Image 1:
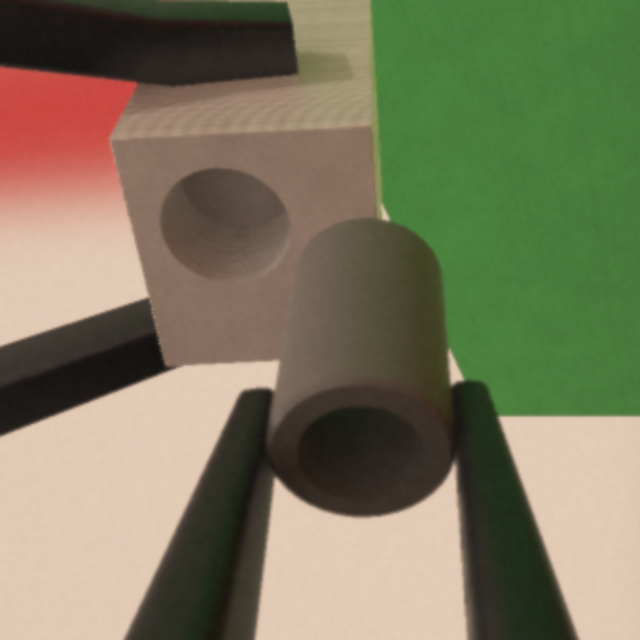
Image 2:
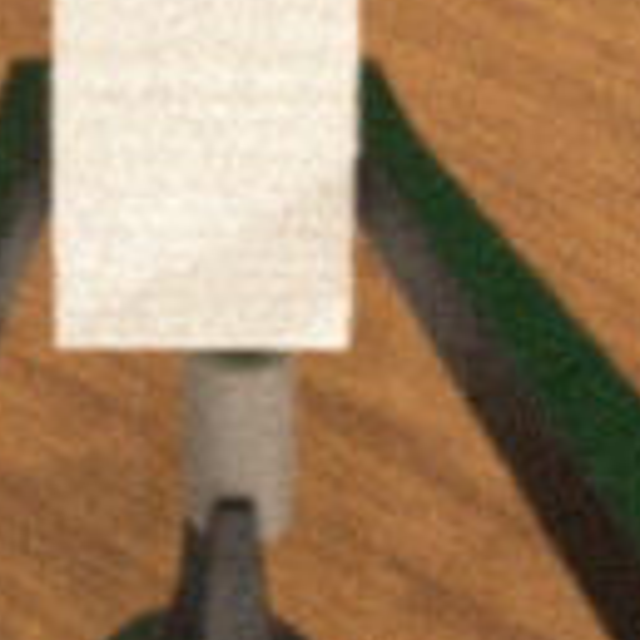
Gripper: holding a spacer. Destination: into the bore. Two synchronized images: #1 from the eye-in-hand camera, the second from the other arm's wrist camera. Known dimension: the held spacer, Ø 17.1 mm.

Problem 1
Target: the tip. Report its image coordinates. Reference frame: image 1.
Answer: [368, 284]
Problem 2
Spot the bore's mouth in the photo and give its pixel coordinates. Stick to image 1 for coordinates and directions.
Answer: [225, 227]
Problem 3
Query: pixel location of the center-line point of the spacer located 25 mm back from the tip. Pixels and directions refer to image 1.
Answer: [362, 428]
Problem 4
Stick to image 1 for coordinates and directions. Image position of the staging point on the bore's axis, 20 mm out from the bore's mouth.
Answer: [205, 311]
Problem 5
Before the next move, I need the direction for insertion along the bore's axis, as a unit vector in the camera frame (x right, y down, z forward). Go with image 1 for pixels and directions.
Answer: [-0.03, -0.62, 0.79]
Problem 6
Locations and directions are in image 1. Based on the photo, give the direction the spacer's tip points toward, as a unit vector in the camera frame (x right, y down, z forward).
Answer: [-0.01, -0.61, 0.79]
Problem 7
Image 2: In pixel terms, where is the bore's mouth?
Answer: [230, 286]
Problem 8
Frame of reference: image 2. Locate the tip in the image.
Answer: [238, 335]
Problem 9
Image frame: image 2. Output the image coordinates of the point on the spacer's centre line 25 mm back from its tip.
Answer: [238, 484]
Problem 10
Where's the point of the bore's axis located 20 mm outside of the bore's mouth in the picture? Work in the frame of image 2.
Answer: [228, 420]
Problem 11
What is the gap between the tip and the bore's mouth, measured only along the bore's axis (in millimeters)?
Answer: 21 mm
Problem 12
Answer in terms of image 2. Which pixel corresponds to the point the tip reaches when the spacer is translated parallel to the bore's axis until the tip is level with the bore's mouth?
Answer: [240, 207]
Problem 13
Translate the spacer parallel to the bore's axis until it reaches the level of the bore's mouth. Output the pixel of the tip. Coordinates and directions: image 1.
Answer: [368, 198]
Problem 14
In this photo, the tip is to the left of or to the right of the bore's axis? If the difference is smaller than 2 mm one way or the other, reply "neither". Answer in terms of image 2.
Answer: neither
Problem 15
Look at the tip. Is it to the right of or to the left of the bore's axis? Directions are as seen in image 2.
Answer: right
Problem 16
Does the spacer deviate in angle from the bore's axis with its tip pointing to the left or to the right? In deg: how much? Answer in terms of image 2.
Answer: left, 1 degree
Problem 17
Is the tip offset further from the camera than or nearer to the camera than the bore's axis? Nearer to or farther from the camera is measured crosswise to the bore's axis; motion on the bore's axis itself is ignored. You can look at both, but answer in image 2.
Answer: further
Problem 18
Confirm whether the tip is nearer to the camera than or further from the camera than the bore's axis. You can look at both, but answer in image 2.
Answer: further
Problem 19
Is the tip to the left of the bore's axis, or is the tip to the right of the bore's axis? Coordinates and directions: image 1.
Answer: right
